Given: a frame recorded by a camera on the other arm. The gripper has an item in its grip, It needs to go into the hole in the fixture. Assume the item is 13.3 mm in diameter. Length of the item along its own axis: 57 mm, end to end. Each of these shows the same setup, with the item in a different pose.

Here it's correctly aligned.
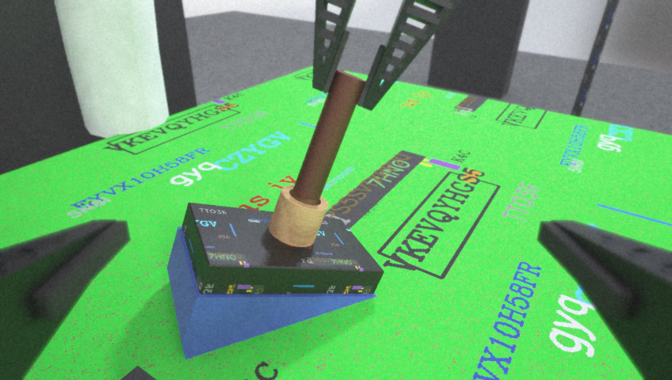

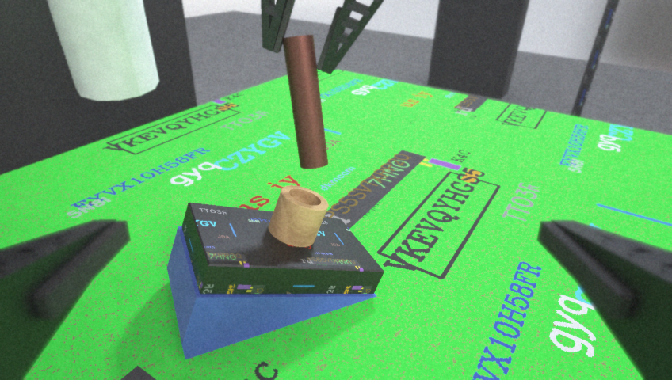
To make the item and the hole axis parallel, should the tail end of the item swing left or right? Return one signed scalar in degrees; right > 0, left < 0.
26.8
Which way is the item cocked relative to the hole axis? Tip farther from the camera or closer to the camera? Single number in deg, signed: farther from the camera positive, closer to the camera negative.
-1.1
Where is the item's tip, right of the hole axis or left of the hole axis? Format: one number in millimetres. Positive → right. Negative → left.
-1
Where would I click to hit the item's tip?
(314, 164)
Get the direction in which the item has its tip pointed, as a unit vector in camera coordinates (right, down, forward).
[0.11, 0.94, 0.31]

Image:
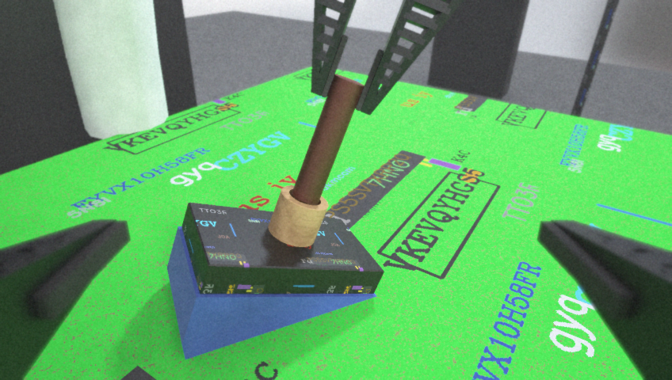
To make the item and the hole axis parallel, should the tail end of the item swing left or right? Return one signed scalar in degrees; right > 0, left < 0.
0.0
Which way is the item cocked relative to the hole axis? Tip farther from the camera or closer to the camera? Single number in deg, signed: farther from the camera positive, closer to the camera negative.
0.0
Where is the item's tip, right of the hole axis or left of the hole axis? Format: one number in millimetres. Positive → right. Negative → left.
0
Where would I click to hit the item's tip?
(305, 196)
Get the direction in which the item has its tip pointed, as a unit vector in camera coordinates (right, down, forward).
[-0.35, 0.87, 0.34]

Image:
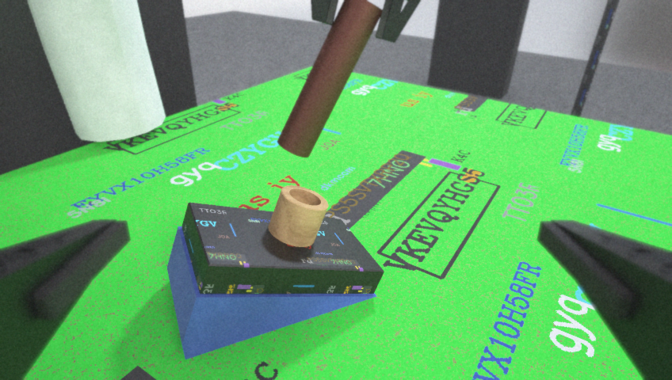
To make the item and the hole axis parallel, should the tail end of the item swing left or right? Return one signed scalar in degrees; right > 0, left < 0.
-6.5
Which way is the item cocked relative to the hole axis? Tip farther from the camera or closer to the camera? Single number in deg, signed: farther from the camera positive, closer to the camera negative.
0.4
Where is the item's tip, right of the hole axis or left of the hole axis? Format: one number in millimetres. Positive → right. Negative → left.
-12
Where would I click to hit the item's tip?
(293, 148)
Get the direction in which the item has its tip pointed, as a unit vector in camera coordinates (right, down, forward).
[-0.46, 0.83, 0.33]

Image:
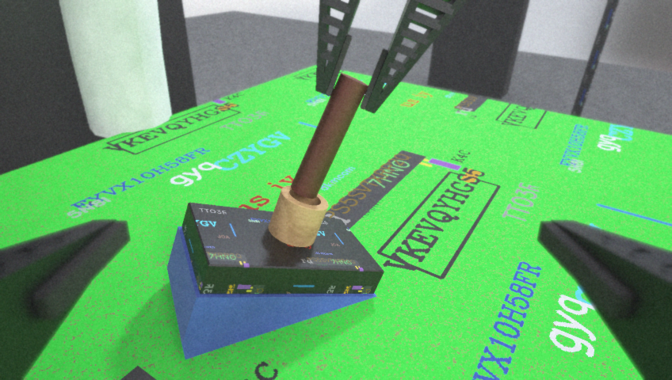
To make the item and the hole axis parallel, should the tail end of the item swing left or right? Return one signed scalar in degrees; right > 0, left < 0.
-3.7
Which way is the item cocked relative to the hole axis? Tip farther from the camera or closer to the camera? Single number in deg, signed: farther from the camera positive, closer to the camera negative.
-0.3
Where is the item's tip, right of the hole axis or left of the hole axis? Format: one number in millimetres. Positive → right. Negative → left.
-2
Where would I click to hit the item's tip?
(303, 191)
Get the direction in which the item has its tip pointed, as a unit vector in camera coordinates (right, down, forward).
[-0.41, 0.85, 0.33]

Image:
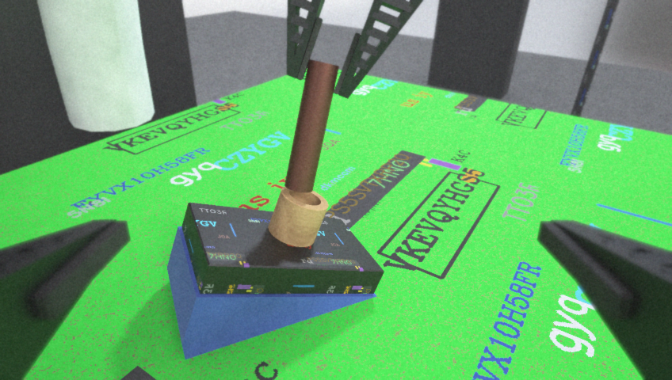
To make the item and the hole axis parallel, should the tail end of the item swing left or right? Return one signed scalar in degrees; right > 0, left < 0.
8.4
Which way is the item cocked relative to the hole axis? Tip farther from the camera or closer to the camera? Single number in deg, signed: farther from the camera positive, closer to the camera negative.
-4.6
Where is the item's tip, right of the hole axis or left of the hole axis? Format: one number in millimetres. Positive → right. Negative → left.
-4
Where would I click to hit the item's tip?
(298, 187)
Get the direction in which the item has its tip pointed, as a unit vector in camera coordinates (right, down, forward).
[-0.21, 0.94, 0.27]

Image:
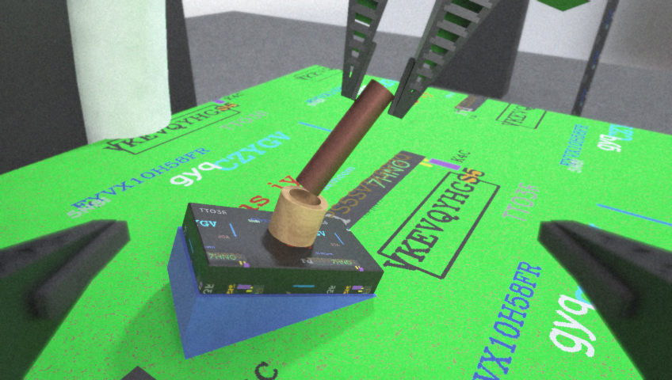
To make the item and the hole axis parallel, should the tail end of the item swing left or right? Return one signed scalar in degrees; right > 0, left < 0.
-16.6
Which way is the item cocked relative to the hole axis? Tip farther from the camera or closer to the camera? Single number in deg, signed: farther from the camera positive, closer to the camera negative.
-12.4
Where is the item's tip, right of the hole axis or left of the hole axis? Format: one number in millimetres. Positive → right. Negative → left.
-1
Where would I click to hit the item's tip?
(306, 187)
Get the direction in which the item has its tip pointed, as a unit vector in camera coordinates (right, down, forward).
[-0.61, 0.79, 0.10]

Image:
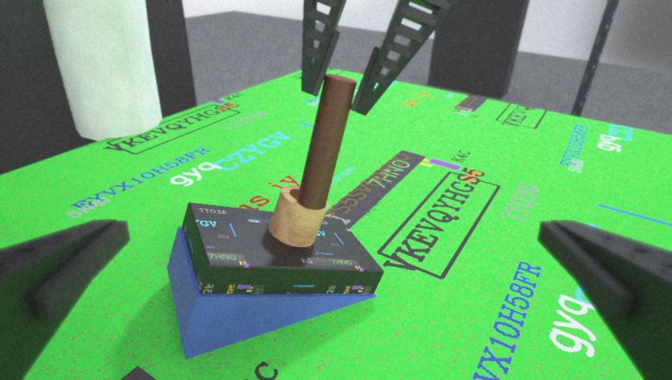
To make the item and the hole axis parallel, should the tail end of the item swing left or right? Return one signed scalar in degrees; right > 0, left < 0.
6.9
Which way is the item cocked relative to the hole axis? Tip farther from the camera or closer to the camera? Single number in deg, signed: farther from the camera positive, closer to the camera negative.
2.9
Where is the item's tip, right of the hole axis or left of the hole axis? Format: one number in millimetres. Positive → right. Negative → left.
4
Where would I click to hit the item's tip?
(311, 202)
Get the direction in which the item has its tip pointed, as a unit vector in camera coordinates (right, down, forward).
[-0.23, 0.89, 0.39]
